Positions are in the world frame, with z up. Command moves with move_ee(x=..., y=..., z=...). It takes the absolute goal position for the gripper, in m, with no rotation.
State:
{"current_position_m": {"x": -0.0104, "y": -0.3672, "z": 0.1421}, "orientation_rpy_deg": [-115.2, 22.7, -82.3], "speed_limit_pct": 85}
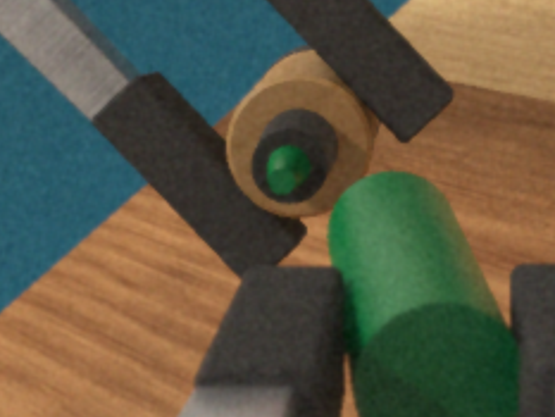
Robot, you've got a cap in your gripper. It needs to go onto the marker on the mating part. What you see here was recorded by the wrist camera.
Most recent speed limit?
85%
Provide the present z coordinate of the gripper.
0.1421
